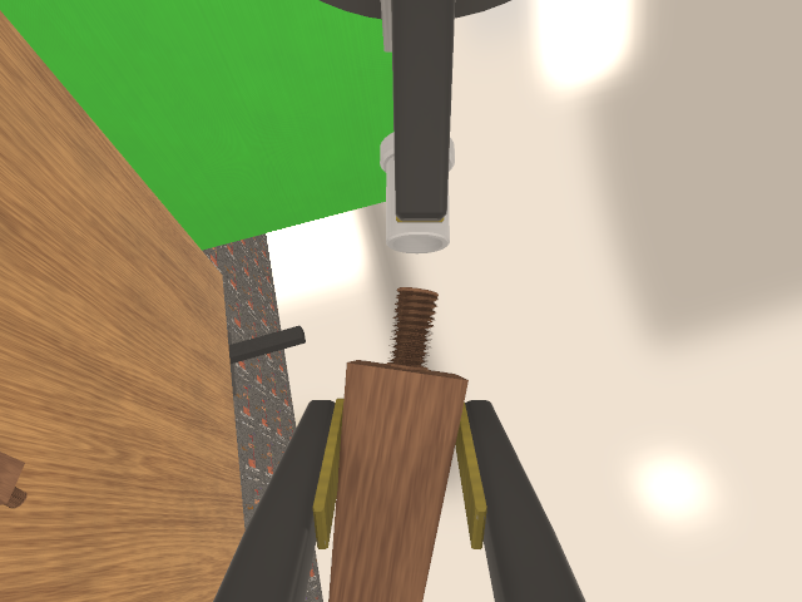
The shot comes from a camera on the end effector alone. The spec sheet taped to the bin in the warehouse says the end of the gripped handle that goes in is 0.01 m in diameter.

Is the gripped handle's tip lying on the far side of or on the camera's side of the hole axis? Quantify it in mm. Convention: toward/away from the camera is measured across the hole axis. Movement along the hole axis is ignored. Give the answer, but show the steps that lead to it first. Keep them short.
Tip at [418, 291], hole at [417, 244]
Gap along the axis ≈ 9.5 mm
Pushed straight in, it lands at [417, 251]
Its miss has a component of 6.8 px away from the camera
Scale that way ≈ 1.37 px/mm
Offset = 6.8 / 1.37 = 5.0 mm
Answer: 5.0 mm to the far side
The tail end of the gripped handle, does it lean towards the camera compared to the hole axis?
no
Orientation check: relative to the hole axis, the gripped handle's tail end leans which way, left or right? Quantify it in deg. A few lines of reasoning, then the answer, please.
Tip at [418, 291]
50 mm back along its center line: [386, 517]
If it were straight, that would be at [419, 526]
The difference has a component of 33.8 px left
At about 4.71 px/mm, that's 33.8 / 4.71 = 7.2 mm
Its tail end leans asin(7.2 / 50) = 8° that way, so its tip points right
Answer: 8° left
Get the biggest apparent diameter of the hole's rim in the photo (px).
50
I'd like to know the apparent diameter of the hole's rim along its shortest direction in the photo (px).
16
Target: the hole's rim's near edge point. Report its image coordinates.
[417, 236]
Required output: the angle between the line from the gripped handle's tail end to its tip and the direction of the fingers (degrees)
59
